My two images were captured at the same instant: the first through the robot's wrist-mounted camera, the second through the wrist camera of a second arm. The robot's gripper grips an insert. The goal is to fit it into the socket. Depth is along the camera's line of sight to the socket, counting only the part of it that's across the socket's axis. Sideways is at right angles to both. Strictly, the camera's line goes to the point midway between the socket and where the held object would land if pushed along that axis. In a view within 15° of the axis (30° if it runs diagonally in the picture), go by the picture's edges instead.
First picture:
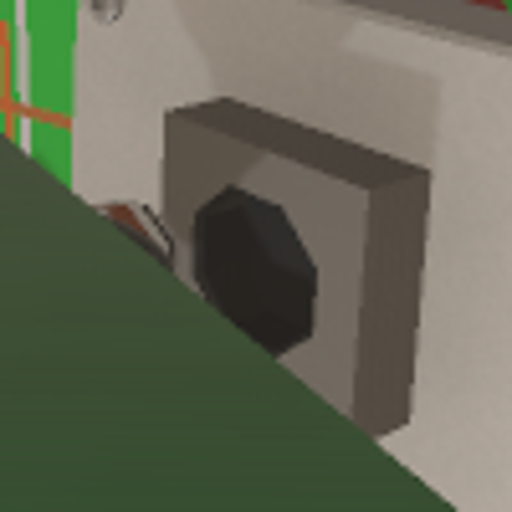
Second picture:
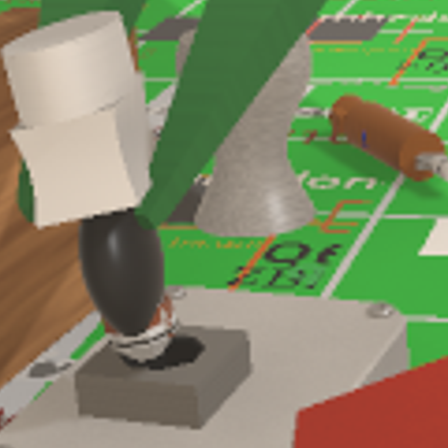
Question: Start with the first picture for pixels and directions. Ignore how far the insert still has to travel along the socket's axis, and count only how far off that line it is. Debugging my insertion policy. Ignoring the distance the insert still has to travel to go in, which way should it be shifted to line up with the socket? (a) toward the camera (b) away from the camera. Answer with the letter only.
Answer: a
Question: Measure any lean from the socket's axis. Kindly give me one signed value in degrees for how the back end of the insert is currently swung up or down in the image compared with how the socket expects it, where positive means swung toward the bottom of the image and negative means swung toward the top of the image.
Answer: -8.0°
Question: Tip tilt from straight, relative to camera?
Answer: 7.1° away from the camera.
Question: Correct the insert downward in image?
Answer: Yes
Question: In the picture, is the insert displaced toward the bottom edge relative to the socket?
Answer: No
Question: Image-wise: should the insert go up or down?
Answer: Down
